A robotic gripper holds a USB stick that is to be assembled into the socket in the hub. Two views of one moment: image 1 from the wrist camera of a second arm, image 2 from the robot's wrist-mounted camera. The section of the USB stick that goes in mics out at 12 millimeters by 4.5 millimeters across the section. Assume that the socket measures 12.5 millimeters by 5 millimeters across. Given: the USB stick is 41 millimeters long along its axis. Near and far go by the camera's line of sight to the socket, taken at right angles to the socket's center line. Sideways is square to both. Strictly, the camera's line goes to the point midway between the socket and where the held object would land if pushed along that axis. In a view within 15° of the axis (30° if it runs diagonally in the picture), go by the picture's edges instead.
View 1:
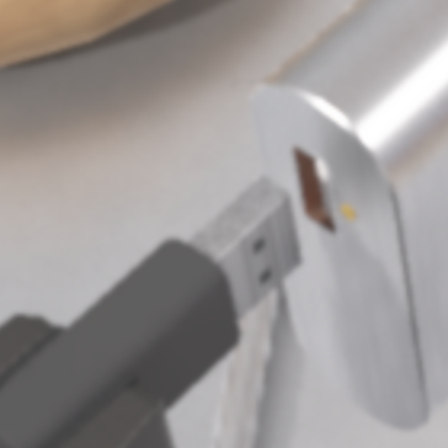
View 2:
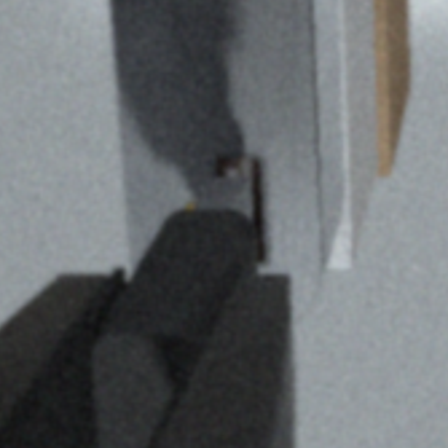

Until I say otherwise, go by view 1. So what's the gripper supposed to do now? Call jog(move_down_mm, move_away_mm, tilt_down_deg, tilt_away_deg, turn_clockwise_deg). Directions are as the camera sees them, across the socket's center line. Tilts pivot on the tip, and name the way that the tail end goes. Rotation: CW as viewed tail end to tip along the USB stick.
jog(0.0, 0.0, 0, 0, 0)

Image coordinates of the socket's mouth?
[314, 189]

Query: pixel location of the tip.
[283, 218]

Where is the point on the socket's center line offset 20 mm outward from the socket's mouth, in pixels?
[187, 306]

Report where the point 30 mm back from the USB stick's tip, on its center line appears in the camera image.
[83, 400]

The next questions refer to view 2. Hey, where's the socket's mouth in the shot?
[241, 211]

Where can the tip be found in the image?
[233, 228]

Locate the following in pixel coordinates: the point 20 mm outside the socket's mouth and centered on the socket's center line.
[207, 282]

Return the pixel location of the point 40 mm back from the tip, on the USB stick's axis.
[150, 401]

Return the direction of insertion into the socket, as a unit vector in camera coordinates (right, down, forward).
[0.00, -0.30, 0.95]

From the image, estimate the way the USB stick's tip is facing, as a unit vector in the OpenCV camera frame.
[0.00, -0.30, 0.95]

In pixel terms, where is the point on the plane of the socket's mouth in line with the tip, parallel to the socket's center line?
[241, 211]

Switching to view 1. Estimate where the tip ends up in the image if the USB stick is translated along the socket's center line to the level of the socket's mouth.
[314, 189]

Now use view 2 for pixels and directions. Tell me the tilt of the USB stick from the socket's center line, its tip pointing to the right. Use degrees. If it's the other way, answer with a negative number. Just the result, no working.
0
